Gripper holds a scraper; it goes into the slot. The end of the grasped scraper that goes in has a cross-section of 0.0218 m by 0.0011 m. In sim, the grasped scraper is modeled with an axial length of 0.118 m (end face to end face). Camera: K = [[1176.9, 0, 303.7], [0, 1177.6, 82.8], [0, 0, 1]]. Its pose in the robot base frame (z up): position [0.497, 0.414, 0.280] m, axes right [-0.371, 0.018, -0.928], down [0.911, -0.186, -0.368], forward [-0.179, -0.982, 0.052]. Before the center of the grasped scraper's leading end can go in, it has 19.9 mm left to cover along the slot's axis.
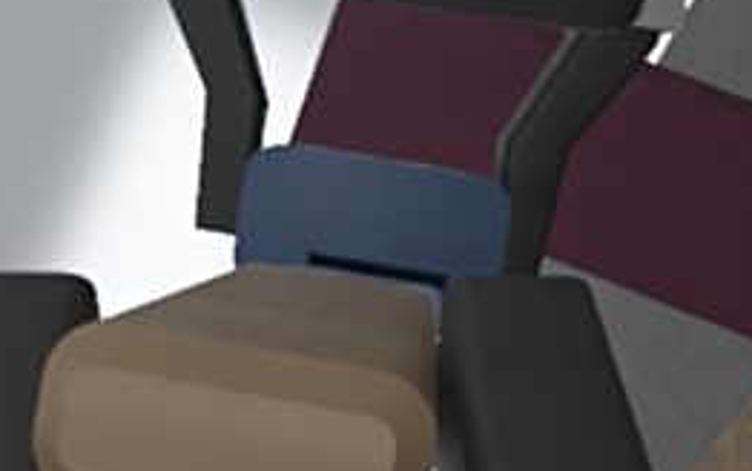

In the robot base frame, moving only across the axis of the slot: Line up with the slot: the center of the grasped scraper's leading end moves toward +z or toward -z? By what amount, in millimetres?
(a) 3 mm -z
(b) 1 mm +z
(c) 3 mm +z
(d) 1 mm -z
a
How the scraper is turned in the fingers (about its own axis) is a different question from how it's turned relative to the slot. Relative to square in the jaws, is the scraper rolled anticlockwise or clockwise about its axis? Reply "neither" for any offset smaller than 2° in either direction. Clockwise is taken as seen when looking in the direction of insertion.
clockwise
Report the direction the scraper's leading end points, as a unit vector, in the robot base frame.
[-0.14, -0.99, -0.09]
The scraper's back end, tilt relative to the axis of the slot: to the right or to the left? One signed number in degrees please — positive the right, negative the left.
-4.1
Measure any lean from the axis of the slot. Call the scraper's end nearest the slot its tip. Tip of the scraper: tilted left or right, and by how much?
Right by 4.1°
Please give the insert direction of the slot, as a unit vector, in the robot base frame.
[-0.15, -0.99, 0.00]
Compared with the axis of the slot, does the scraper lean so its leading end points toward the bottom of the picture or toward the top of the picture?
down
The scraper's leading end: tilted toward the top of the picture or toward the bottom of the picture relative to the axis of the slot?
down
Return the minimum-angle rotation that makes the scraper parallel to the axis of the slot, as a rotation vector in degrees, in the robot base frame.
[-5, 1, -1]
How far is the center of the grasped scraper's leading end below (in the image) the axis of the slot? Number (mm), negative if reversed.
-1
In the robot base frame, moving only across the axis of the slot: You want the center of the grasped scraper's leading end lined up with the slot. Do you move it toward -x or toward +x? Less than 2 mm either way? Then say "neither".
neither
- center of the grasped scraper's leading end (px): (365, 277)
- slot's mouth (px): (377, 271)
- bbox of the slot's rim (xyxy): [307, 252, 448, 291]
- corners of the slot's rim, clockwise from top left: (310, 252), (448, 276), (445, 291), (307, 267)
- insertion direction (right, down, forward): [0.04, 0.05, 1.00]
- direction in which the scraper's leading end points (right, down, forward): [0.11, 0.09, 0.99]
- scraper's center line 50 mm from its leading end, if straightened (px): (371, 331)
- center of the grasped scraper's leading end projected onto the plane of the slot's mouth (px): (364, 263)
